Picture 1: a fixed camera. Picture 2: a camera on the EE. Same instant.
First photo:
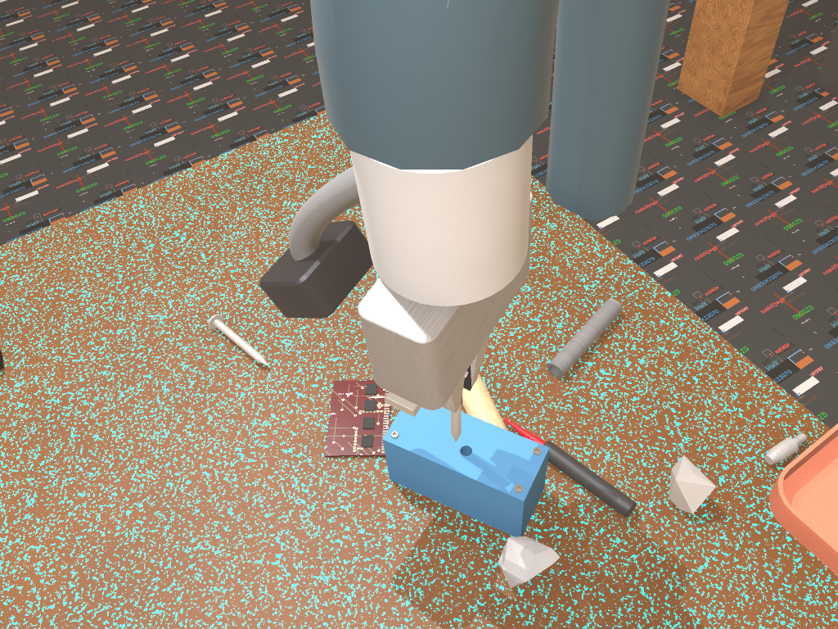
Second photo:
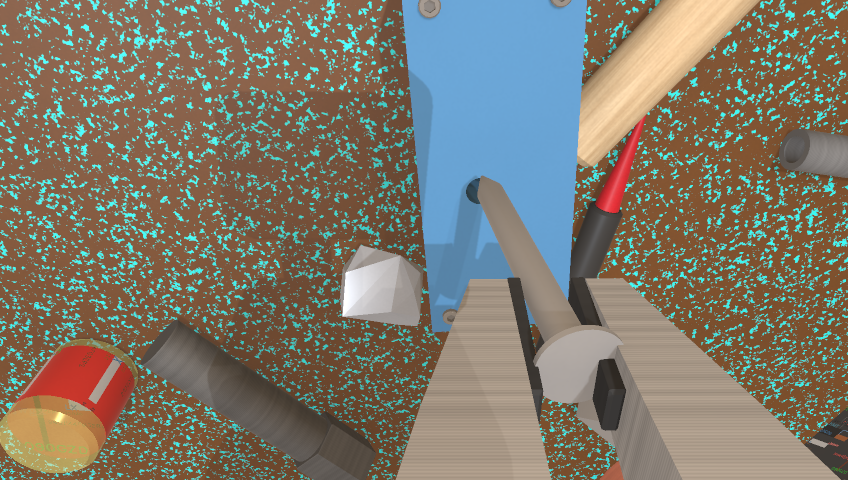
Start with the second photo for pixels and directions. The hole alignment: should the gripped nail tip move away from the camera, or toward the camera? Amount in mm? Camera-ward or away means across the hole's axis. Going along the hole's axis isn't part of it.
away, 6 mm

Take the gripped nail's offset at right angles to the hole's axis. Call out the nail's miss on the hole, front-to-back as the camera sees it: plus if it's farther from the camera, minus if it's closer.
-6 mm

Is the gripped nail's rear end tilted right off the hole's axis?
yes

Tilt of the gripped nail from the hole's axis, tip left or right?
left
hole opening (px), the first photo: (466, 450)
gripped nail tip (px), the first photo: (455, 441)
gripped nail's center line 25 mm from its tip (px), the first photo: (456, 415)
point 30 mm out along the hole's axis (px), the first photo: (465, 423)
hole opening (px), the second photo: (480, 191)
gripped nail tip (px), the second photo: (482, 177)
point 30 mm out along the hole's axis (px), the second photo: (498, 257)
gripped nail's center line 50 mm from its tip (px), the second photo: (550, 308)
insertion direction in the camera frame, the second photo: [-0.04, -0.51, 0.86]
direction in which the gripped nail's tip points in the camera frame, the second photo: [-0.13, -0.49, 0.86]
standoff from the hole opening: 6 mm
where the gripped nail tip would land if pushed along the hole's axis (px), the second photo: (479, 166)
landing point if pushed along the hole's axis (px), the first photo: (456, 446)

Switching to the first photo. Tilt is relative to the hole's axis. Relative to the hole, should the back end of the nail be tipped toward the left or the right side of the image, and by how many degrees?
Toward the left side, 2 degrees
